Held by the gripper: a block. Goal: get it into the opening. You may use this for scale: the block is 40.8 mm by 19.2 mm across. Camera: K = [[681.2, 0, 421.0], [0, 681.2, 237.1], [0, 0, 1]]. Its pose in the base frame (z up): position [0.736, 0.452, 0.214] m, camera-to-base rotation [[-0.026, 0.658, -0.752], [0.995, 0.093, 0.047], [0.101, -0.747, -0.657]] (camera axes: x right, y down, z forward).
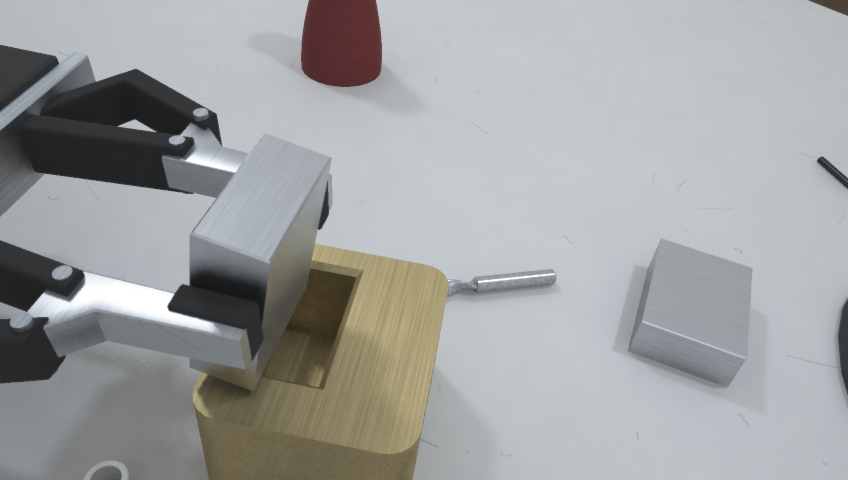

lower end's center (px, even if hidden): [251, 325]
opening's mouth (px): [299, 315]
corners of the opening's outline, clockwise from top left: [283, 259], [356, 273], [318, 383], [233, 365]
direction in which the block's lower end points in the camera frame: [-0.24, 0.66, 0.71]
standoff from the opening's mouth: 4.6 mm
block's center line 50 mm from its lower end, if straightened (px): [239, 196]
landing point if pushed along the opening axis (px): [252, 335]
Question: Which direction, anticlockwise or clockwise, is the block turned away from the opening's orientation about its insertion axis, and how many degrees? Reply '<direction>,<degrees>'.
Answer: clockwise,4.3
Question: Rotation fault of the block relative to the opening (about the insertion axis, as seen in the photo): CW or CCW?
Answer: CW
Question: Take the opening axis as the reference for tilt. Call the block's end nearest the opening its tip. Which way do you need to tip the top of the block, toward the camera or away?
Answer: away
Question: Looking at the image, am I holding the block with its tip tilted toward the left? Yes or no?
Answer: Yes
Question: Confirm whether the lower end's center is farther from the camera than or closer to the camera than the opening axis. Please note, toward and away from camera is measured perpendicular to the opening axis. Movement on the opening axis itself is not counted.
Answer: closer
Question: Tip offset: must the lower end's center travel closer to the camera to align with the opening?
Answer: no
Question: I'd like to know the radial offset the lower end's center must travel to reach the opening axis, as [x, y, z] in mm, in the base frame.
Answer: [-9.8, 12.9, 0.0]
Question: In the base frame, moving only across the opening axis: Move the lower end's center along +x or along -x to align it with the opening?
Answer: -x
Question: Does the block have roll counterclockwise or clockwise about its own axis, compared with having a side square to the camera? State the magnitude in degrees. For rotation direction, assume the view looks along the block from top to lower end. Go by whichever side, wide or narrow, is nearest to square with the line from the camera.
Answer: clockwise, 19.0°
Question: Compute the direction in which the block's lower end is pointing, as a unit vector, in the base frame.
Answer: [-0.09, -0.14, -0.99]
